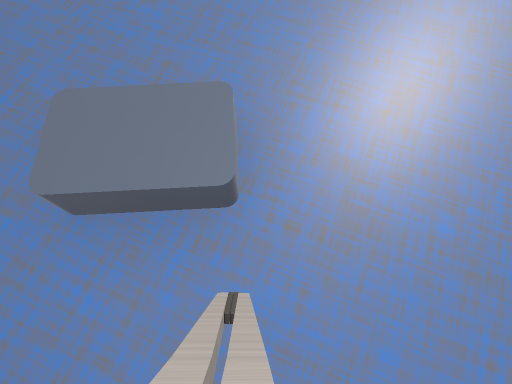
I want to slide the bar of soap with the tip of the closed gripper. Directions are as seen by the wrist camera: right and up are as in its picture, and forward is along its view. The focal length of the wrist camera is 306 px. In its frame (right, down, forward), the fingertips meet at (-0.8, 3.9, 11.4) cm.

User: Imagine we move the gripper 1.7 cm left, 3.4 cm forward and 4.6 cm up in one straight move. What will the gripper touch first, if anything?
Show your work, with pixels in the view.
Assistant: Path of the gripper's tip: (233, 297) to (203, 177)
Height above the table: 1.8 cm to 0.6 cm
After 4.4 cm, a finger hits the bar of soap at (200, 200).
Answer: The bar of soap
